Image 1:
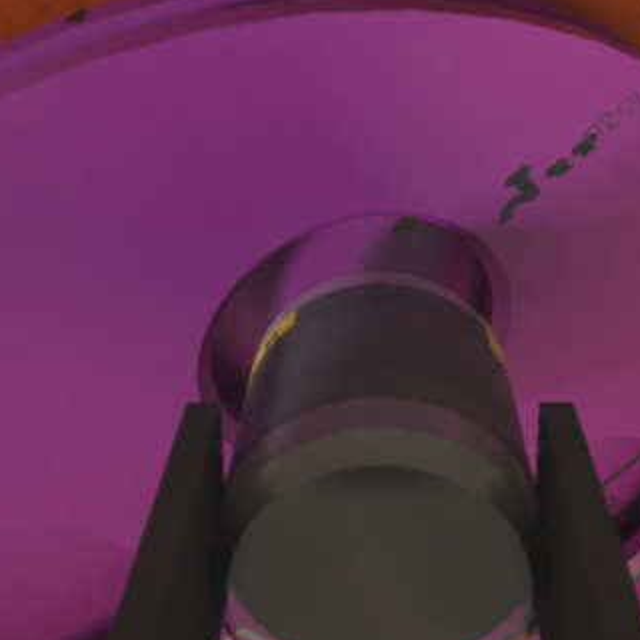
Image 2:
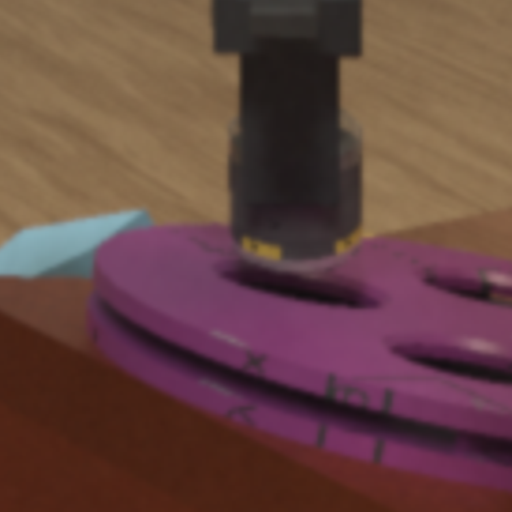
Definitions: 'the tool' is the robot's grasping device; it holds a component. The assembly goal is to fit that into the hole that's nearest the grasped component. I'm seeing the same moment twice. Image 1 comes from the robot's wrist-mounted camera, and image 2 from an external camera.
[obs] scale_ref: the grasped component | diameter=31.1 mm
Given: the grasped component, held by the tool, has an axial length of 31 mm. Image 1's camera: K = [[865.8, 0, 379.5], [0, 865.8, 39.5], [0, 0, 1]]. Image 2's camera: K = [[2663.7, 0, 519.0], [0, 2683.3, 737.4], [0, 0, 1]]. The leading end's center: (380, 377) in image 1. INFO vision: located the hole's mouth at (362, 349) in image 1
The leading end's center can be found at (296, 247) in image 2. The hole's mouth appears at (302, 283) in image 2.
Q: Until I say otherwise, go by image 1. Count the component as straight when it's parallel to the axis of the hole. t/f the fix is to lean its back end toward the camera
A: false
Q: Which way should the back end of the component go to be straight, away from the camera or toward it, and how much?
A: Away from the camera, 14.9 degrees.
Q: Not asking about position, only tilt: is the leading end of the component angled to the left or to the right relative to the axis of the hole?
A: right
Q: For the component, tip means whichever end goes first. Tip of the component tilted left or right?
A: Right
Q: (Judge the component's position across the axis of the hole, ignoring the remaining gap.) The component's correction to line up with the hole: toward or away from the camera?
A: Away
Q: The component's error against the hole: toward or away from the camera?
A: Toward
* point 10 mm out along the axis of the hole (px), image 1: (384, 406)
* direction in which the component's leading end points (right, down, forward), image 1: [0.00, -0.24, 0.97]
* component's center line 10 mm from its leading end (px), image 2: (296, 208)
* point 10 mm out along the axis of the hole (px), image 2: (309, 241)
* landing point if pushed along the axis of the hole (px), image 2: (290, 281)
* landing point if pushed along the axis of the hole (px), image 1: (362, 332)
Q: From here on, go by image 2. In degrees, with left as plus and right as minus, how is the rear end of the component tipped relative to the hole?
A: +9.2°
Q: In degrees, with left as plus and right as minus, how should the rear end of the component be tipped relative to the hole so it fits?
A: -9.2°
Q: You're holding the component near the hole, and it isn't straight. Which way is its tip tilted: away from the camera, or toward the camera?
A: away
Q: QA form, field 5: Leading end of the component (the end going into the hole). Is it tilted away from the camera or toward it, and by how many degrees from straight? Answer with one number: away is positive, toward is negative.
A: 17.5°
